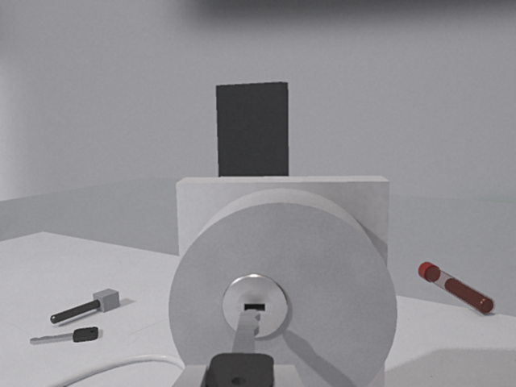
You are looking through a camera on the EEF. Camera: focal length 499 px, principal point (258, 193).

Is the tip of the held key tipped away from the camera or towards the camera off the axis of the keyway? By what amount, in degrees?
3° towards
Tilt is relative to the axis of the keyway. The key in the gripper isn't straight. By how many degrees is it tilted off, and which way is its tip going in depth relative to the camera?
3°, tip toward the camera
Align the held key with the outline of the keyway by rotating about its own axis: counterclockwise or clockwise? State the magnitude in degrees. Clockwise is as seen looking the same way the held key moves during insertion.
0°
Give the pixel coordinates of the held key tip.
(251, 312)
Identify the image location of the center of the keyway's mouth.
(254, 307)
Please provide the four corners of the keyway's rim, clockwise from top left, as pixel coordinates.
(243, 303), (265, 303), (265, 311), (244, 310)
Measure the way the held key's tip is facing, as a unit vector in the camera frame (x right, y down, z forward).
[0.06, -0.20, 0.98]
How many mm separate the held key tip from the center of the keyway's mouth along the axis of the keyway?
6 mm
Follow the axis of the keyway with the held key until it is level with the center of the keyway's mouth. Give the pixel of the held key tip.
(253, 306)
